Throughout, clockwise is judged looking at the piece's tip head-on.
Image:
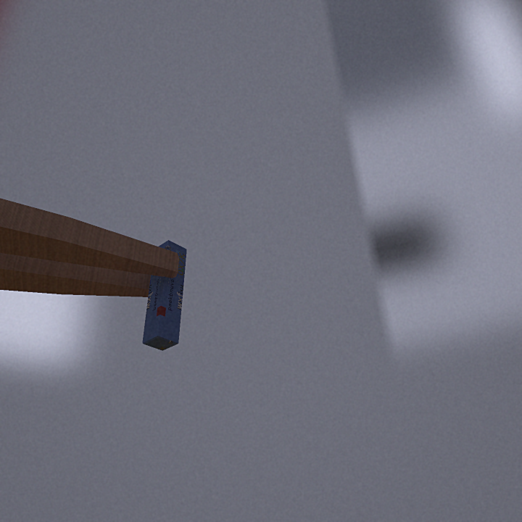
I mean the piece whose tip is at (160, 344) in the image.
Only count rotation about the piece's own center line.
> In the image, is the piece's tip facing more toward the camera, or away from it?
toward

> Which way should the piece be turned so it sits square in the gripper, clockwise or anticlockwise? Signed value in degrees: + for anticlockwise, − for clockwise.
27.1
